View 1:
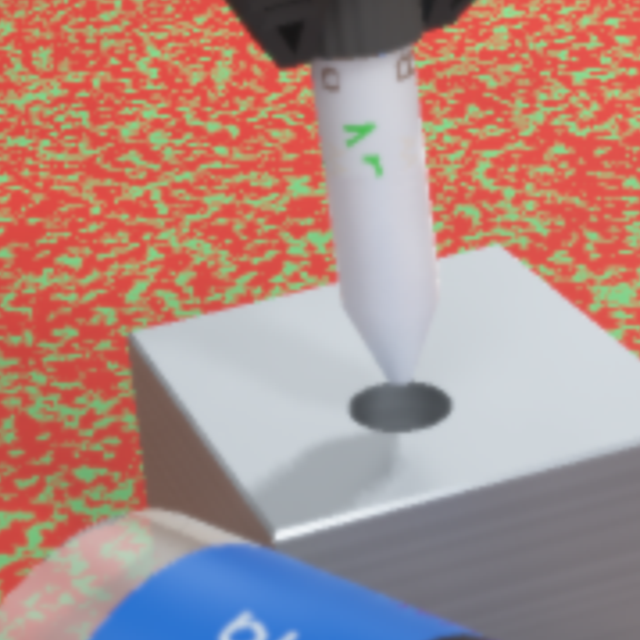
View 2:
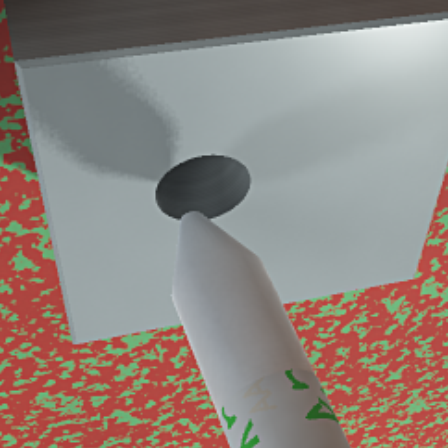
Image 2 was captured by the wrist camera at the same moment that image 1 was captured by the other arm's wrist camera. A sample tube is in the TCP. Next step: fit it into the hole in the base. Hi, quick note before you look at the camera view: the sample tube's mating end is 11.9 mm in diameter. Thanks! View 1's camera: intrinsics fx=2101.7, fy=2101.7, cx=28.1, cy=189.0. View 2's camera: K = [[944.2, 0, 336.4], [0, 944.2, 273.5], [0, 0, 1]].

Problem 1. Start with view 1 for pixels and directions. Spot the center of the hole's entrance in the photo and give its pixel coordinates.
(400, 406)
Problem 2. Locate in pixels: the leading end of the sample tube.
(400, 379)
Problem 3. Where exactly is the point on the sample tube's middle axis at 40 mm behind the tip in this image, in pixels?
(362, 64)
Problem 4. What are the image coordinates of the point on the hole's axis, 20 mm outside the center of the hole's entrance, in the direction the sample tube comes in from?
(390, 261)
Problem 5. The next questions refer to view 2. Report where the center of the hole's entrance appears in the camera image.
(203, 189)
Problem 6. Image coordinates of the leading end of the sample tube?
(191, 219)
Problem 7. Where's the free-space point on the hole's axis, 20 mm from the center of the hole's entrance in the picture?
(240, 310)
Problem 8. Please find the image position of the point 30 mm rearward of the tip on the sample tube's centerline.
(275, 414)
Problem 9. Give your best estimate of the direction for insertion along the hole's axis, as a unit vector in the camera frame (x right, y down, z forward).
[-0.30, -0.78, 0.54]
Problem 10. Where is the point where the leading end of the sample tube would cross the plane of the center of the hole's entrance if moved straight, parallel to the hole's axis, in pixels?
(182, 188)
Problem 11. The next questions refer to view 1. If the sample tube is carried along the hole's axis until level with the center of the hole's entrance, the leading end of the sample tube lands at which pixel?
(403, 418)
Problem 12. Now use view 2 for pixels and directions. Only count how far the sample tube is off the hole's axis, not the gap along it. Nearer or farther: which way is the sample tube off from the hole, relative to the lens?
Nearer
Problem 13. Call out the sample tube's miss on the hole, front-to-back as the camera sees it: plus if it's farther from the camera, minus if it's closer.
-1.4 mm
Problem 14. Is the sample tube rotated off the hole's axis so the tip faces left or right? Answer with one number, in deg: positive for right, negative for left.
-6
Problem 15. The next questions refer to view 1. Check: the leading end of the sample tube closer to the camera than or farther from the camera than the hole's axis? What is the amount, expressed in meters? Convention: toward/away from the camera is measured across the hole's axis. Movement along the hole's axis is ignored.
closer, 0.0030 m
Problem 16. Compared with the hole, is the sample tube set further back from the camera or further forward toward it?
Further forward
